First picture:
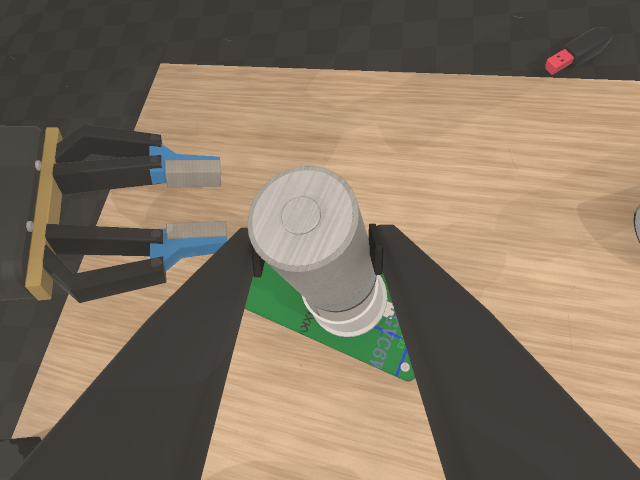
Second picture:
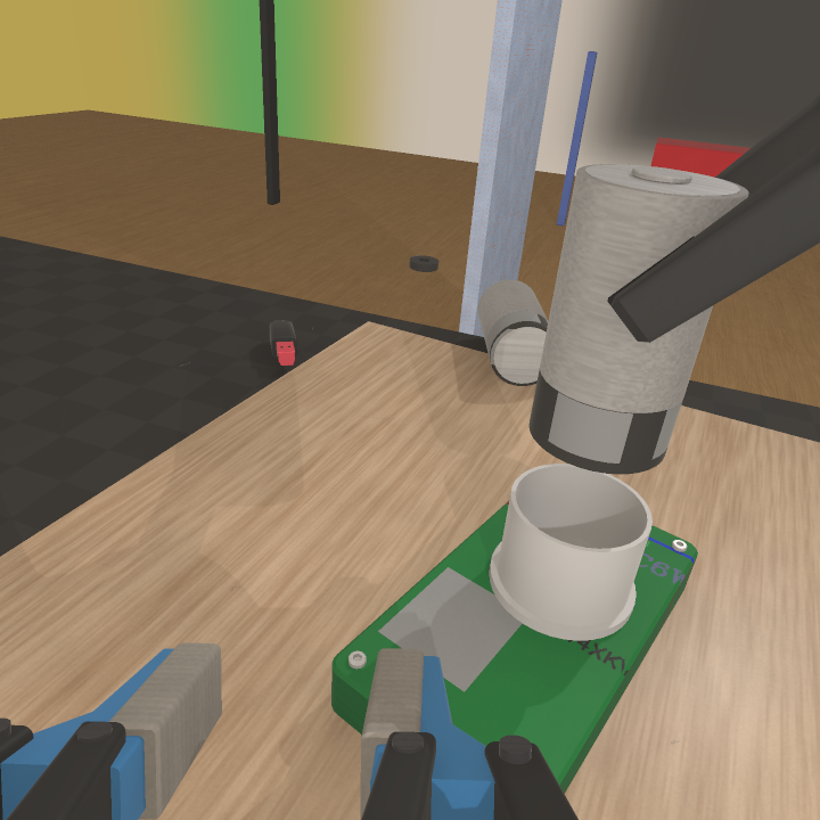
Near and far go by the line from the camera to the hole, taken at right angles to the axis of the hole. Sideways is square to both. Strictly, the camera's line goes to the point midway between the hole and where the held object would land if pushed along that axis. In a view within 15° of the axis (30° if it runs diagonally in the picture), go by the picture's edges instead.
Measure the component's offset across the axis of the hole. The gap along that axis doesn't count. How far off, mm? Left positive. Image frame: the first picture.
-2.7 mm
